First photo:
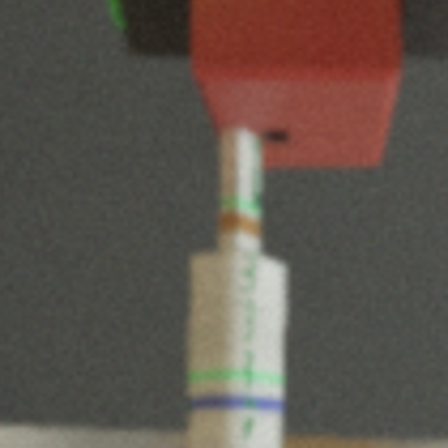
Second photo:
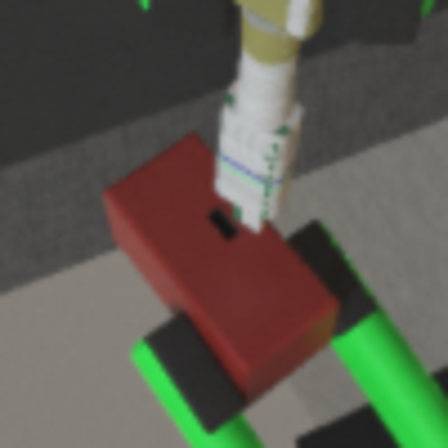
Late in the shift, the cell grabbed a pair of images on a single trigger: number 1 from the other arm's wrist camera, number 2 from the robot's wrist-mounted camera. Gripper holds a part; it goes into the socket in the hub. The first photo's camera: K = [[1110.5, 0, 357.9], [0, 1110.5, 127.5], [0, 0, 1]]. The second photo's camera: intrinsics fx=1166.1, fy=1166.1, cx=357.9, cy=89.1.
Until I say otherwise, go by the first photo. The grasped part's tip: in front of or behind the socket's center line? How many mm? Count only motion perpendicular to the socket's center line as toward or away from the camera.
in front, 1.8 mm

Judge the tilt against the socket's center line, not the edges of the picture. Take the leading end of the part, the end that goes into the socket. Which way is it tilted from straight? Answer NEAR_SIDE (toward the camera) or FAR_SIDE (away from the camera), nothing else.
FAR_SIDE

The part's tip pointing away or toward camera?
away

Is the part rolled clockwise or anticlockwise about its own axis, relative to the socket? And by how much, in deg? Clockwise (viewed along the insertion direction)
Hard to tell from this view: probably between 4° anticlockwise and 39° anticlockwise. A closer look or another angle would help.

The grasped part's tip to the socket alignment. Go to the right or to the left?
right

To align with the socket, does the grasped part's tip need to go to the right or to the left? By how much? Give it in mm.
right, 3.5 mm
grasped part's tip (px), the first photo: [241, 135]
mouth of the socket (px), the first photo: [276, 136]
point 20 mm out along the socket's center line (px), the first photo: [275, 335]
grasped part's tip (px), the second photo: [248, 220]
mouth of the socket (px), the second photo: [223, 223]
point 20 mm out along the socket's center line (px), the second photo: [221, 169]
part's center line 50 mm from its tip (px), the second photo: [267, 70]
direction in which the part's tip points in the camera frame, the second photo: [-0.13, 0.45, 0.89]
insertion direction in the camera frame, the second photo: [-0.09, 0.48, 0.87]
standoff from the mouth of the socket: 0.3 mm
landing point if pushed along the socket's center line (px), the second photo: [248, 220]
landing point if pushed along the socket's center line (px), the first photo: [241, 132]

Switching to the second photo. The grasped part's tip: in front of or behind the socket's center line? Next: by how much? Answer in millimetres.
behind, 0.4 mm
